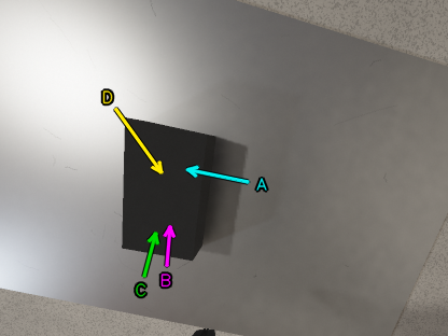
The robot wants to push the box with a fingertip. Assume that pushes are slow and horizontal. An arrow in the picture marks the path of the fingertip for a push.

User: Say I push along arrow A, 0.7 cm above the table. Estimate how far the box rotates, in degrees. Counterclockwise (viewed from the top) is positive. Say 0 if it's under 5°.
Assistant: 23
